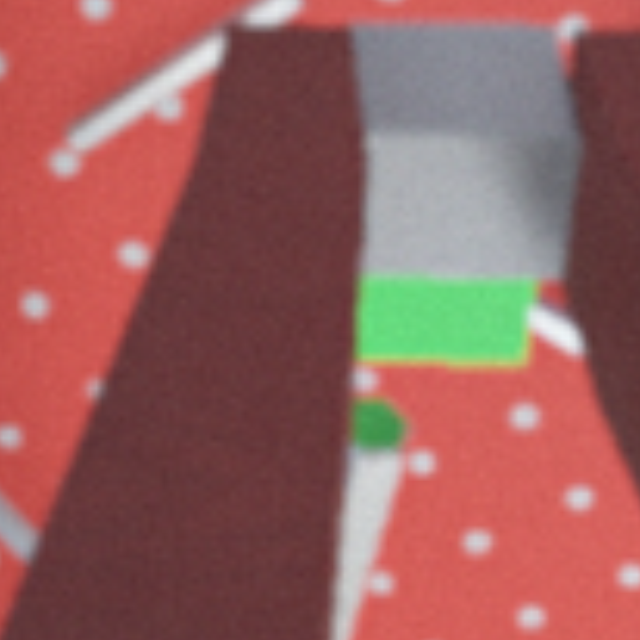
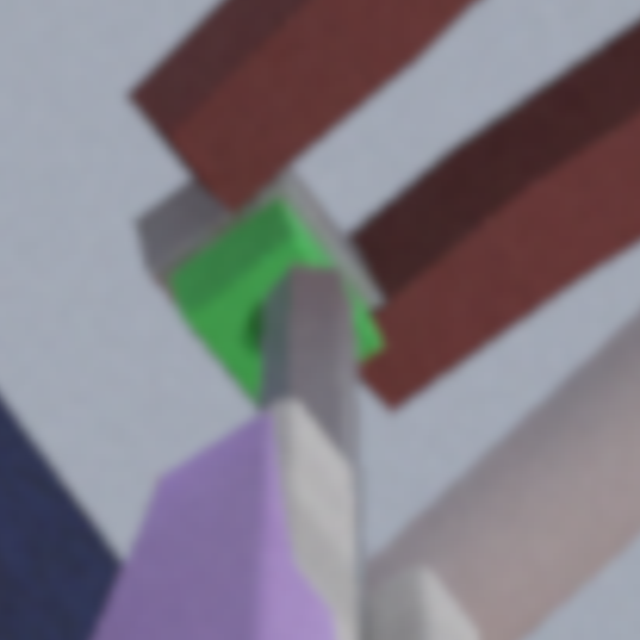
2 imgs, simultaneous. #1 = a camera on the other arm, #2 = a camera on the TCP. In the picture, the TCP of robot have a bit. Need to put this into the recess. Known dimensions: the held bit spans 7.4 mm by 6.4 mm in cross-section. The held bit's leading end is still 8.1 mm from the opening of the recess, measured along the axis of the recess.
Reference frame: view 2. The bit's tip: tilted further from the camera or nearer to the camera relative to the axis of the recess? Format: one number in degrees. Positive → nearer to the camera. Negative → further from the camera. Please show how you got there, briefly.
If it were straight, the bit would be seen about 25° from end-on
It's seen about 22° from end-on
Its tail end leans 25 - 22 = 3° nearer to the camera, so its tip points further from the camera
So: -3
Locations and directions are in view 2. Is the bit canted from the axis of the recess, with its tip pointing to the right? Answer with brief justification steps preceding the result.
Tip at (309, 298)
20 mm back along its center line: (308, 402)
If it were straight, that would be at (353, 405)
The difference has a component of 40.6 px to the left
At about 13.63 px/mm, that's 40.6 / 13.63 = 3.0 mm
Its tail end leans asin(3.0 / 20) = 9° that way, so its tip points to the right
So: yes
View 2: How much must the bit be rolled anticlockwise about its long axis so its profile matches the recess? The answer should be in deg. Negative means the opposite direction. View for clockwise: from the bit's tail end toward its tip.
12
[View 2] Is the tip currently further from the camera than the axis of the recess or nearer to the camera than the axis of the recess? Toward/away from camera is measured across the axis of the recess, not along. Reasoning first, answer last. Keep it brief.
View 2: tip at (309, 298), recess at (282, 333)
View 1: tip at (372, 424), recess at (434, 314)
Let g be the gap along the axis, d the offset away from view 2's camera, and s the offset to the right in view 2
s ≈ 3.2 mm
In view 2 it looks -1.9 mm out along the axis: 0.43 g + 0.9 d - 0.02 s = -1.9
In view 1 it looks 9.6 mm out along the axis: 0.76 g - 0.27 d + 0.59 s = 9.6
Solving: g = 8.1 mm, d = -5.9 mm
So: nearer
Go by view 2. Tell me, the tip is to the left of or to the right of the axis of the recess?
right
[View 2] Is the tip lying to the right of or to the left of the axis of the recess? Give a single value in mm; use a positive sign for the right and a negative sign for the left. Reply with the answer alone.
3.2
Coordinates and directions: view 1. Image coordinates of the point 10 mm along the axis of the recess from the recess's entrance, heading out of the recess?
(424, 402)
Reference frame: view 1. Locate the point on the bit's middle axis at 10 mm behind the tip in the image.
(352, 495)
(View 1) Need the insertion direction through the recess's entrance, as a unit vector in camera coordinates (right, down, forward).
[0.01, -0.79, -0.61]
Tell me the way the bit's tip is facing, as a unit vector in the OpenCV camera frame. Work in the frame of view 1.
[0.12, -0.70, -0.70]
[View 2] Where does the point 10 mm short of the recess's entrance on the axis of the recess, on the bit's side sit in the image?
(300, 382)
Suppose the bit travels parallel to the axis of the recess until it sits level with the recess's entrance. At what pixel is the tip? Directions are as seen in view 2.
(294, 261)
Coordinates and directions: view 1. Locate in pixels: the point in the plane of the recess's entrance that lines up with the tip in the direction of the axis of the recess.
(378, 351)
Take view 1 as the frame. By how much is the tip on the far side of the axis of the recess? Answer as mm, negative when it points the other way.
-5.3
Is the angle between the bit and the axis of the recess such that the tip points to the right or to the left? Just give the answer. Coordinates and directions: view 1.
right
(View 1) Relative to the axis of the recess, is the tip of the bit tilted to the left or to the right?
right
